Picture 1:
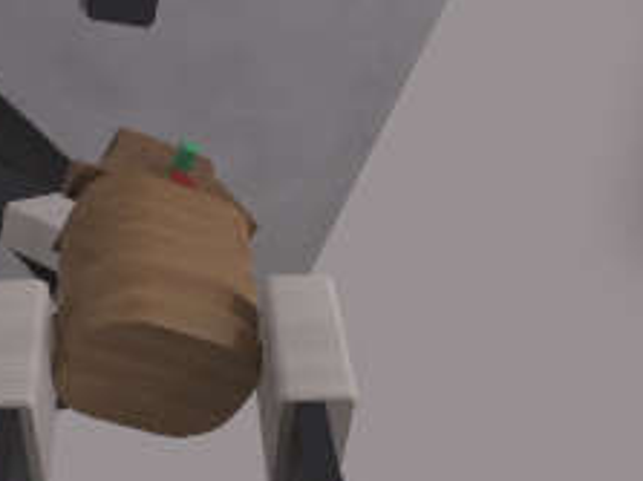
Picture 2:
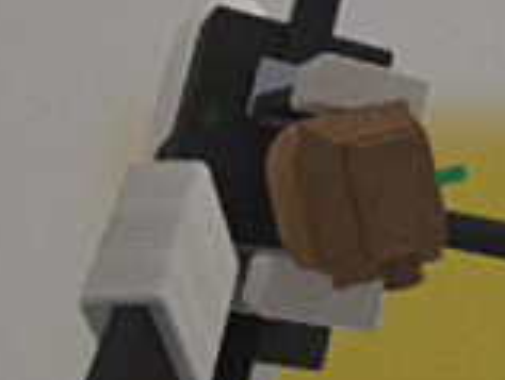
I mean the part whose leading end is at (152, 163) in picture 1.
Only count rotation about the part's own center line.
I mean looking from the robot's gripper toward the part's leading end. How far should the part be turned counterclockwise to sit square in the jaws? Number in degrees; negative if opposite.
26
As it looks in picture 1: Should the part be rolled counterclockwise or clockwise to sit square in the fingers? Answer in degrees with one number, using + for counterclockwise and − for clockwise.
26
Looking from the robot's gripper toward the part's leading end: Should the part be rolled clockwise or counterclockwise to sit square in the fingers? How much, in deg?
Counterclockwise, 26 degrees
